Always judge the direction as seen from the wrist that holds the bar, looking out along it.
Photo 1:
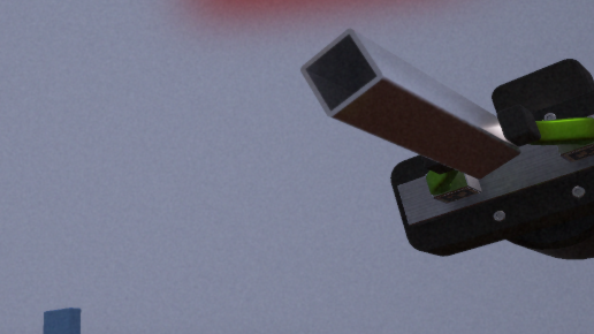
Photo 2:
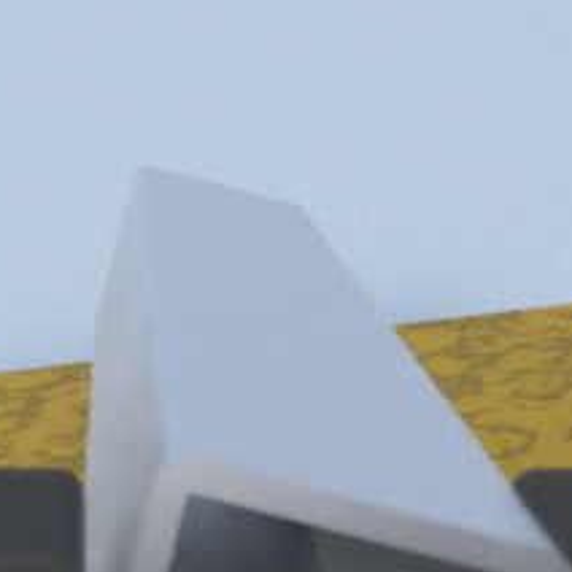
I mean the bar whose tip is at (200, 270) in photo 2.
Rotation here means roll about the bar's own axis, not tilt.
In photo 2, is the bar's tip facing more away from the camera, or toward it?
away
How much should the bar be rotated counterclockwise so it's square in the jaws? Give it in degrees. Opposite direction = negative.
15
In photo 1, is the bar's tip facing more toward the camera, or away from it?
toward
